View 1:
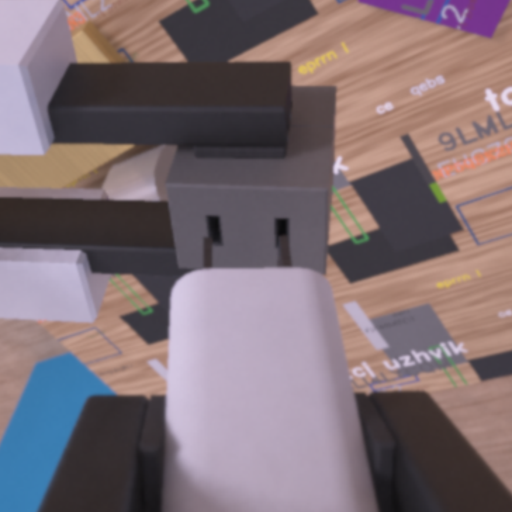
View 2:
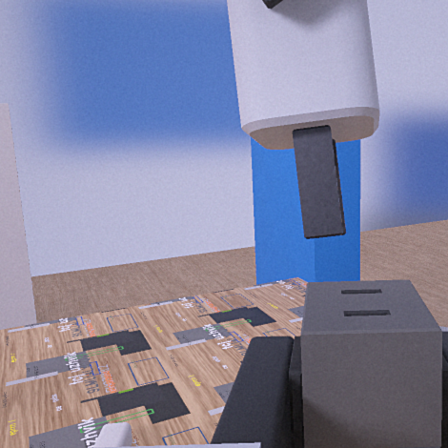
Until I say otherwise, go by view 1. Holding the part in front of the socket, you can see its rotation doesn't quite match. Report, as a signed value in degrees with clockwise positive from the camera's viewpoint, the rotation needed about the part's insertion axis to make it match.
-4 degrees
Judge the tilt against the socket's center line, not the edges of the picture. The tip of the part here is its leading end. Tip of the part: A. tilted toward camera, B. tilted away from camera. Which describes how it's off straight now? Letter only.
B
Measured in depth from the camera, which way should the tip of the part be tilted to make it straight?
Toward the camera
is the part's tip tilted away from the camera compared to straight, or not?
yes
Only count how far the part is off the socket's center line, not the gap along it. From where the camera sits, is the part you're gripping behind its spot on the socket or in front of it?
In front
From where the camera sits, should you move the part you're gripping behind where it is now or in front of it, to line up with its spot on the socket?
Behind
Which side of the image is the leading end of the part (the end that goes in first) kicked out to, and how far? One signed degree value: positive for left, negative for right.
9°
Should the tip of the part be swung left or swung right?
It should be swung right.
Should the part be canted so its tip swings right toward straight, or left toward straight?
Right
